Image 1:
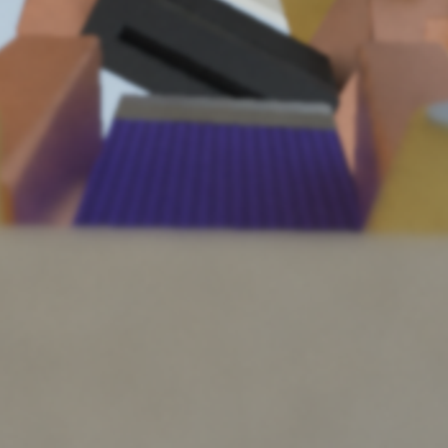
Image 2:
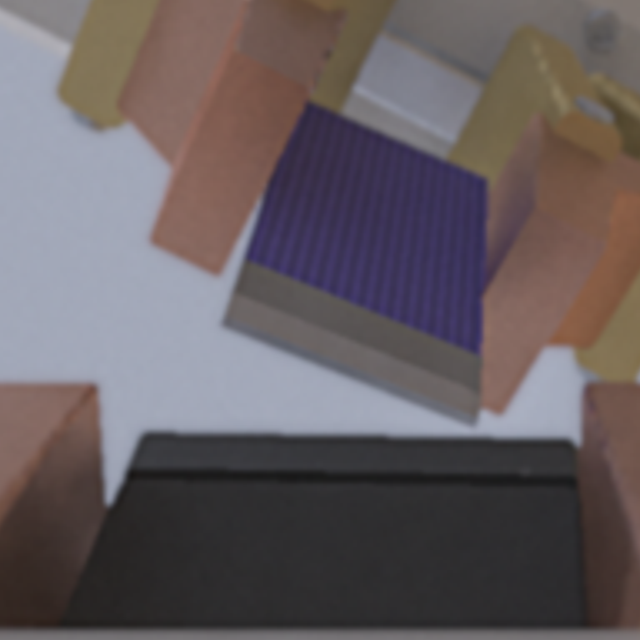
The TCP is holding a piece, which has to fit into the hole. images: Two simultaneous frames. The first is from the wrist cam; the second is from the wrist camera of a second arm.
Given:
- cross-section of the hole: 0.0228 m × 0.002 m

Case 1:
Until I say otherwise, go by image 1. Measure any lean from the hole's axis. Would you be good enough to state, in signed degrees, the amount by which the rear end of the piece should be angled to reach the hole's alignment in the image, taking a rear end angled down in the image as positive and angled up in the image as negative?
+2°
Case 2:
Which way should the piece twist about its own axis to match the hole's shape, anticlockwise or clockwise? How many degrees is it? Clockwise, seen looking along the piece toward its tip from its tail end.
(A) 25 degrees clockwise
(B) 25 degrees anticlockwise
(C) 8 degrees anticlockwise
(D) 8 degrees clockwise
A
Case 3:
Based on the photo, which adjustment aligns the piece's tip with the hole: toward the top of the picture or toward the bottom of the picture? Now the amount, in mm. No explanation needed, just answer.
down, 1 mm
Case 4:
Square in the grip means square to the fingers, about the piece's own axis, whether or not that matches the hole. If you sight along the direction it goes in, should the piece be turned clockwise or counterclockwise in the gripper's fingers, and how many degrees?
Counterclockwise, 3 degrees
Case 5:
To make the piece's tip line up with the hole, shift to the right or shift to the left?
left
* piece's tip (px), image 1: (225, 103)
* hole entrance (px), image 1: (207, 77)
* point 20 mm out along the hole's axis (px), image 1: (199, 125)
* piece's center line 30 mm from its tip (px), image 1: (224, 191)
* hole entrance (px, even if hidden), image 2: (358, 494)
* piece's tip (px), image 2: (351, 373)
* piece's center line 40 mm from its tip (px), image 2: (387, 172)
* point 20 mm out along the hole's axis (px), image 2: (380, 364)
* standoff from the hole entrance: 15 mm
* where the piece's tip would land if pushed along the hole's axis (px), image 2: (331, 471)
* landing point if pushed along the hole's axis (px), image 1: (229, 70)
